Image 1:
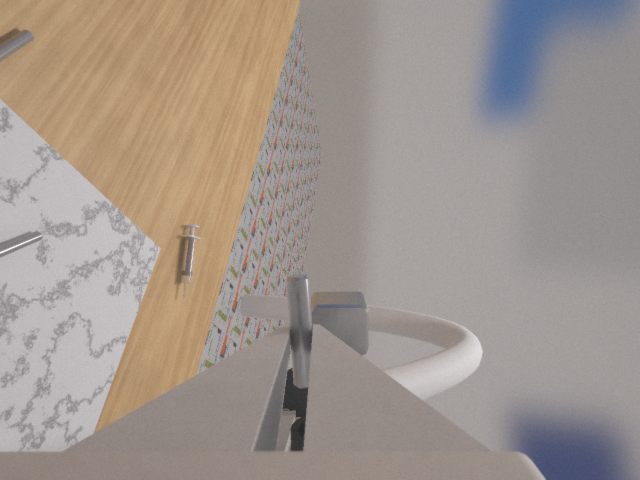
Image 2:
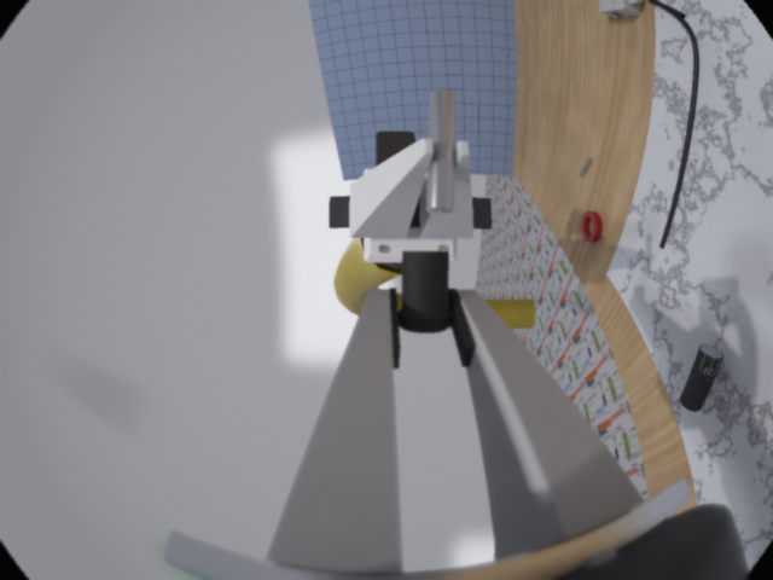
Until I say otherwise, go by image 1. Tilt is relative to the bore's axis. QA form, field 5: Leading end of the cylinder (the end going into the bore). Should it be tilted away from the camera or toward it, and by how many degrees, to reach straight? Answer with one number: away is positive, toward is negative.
3°
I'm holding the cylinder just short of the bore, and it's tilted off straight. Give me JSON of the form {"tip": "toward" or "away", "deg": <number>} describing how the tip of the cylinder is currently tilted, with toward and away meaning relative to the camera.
{"tip": "toward", "deg": 3}
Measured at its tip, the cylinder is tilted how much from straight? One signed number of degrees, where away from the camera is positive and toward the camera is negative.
-3°
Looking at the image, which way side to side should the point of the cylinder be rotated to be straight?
Left
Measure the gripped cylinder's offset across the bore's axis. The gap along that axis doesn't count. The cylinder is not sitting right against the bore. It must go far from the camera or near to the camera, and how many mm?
Near to the camera, by 9.1 mm.
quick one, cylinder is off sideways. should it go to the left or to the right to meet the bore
to the right
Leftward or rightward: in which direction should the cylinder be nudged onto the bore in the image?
Rightward
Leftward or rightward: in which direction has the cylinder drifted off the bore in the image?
Leftward
